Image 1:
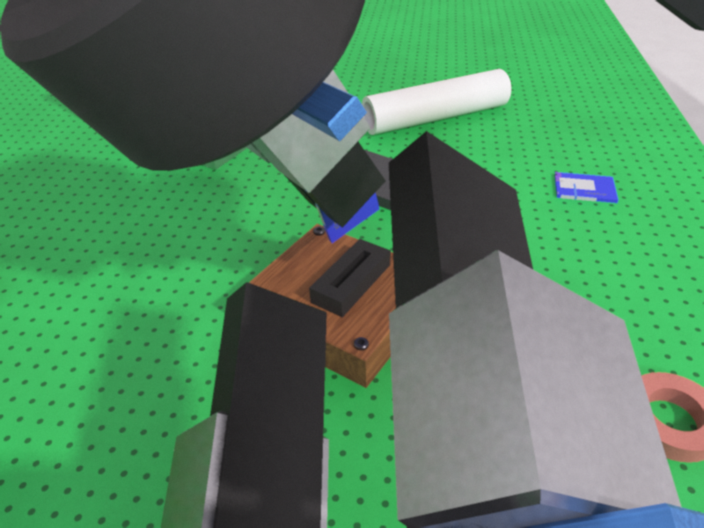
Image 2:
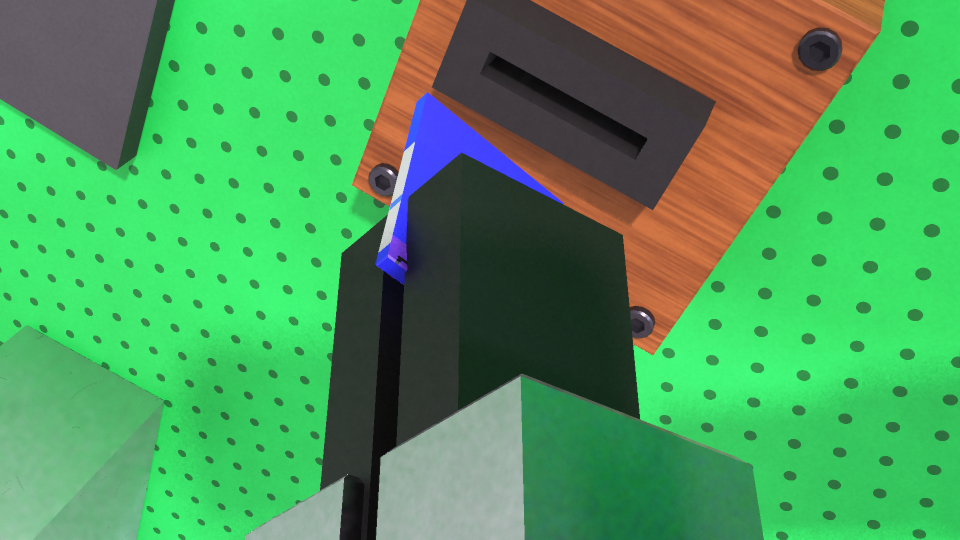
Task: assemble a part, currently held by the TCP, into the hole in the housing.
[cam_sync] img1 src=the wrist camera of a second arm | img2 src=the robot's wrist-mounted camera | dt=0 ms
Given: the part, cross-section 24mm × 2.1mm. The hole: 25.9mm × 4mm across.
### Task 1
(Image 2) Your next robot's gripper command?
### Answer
Tilt the part's rear end 15° left and 7° up in the image, pivoting on its leading end. Twist it 22° counterclockwise, as seen from its rear end. Move the part 4 mm right and 1 mm down in the image. Then push it straight in.
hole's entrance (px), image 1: (351, 268)
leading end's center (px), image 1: (354, 225)
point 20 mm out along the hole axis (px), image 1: (349, 230)
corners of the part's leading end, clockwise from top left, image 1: (329, 240), (376, 206), (379, 209), (332, 243)
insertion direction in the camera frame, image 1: [0.03, 0.76, 0.65]
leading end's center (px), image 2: (492, 153)
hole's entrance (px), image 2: (562, 105)
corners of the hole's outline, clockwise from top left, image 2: (489, 51), (648, 138), (635, 160), (480, 74)
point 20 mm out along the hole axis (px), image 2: (518, 167)
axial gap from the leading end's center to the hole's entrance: 20 mm
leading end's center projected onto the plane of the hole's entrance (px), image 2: (539, 93)
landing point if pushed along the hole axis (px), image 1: (355, 263)
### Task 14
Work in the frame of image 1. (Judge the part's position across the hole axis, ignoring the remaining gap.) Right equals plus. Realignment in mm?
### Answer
-2 mm
